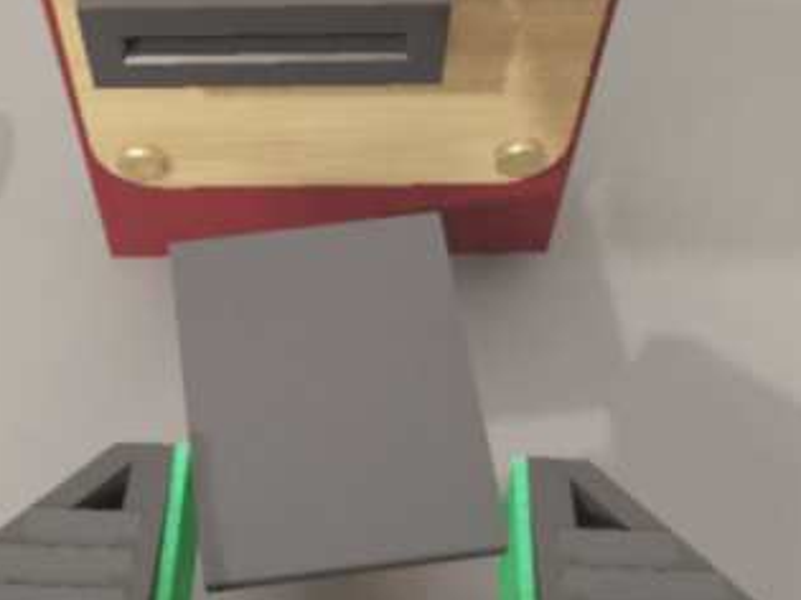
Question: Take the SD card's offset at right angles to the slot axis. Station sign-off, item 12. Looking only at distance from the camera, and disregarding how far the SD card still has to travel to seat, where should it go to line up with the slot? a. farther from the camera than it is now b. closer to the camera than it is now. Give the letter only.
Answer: b
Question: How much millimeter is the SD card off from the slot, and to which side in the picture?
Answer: 3.5 mm to the right
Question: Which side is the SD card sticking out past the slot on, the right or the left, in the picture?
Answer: right
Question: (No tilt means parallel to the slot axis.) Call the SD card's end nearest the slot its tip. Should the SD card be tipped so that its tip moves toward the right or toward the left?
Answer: Its tip should move toward the right.
